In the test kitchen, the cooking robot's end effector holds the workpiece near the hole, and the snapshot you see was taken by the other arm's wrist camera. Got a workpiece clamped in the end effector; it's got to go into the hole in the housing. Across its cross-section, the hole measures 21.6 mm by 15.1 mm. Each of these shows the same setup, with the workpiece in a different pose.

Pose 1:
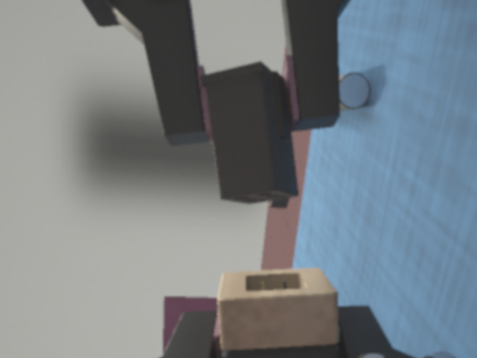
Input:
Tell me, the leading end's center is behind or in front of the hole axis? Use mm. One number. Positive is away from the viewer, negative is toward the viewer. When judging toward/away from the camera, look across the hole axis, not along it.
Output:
-0.1
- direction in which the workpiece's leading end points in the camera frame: [0.12, 0.99, 0.10]

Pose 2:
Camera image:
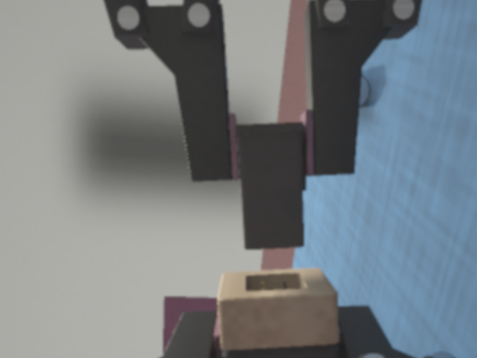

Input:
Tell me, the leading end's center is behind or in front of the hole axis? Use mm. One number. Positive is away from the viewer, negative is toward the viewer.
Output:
0.0
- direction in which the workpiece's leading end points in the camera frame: [0.05, 0.96, 0.26]

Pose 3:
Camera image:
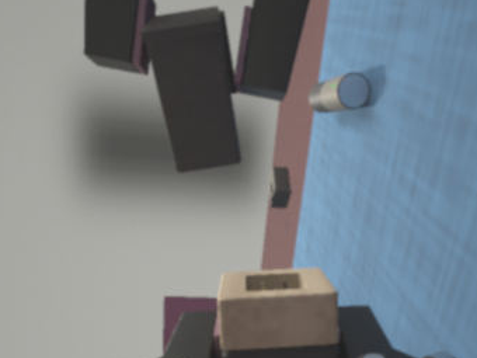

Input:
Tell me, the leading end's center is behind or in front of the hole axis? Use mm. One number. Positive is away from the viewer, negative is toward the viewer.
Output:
-6.7
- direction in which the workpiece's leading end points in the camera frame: [0.13, 0.81, 0.57]

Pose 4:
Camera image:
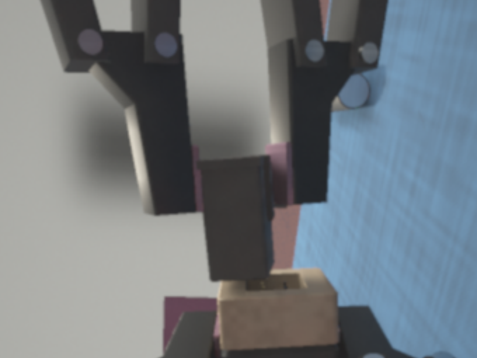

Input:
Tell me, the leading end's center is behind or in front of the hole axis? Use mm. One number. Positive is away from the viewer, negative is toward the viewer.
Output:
-0.5
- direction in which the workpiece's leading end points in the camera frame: [0.07, 0.95, 0.29]

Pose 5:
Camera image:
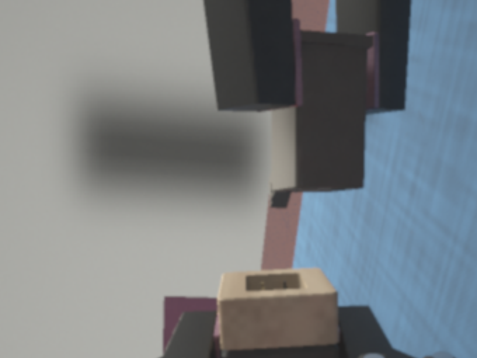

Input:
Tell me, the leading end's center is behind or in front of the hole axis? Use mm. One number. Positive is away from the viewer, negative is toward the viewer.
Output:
-20.5
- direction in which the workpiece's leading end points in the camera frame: [0.00, 0.98, 0.18]

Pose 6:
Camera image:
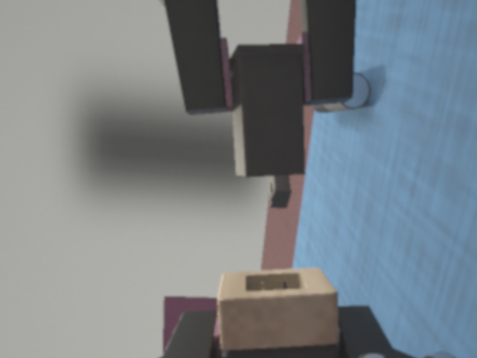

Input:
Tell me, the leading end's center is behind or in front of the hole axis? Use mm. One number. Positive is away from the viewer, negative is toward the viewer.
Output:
2.7
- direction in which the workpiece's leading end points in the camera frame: [0.05, 0.96, 0.26]

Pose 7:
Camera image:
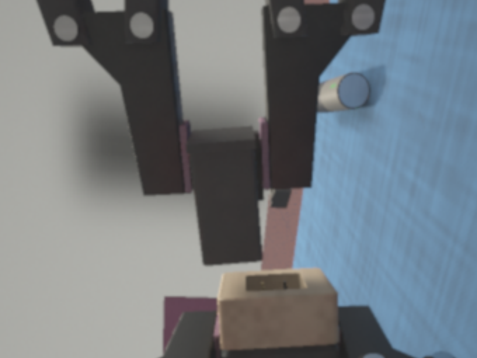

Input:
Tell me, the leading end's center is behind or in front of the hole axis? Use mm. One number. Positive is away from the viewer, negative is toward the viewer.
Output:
-0.7
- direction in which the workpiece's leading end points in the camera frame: [0.06, 0.90, 0.43]

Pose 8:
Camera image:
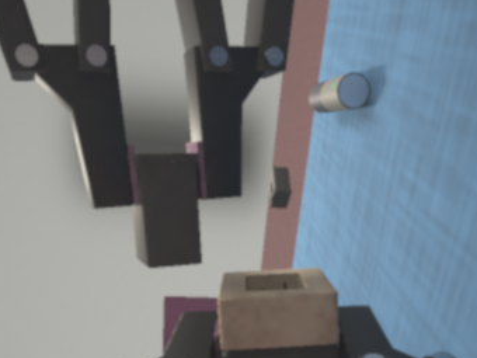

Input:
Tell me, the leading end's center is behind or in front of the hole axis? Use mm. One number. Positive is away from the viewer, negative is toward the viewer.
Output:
14.8
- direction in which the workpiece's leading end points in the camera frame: [0.03, 0.97, 0.24]
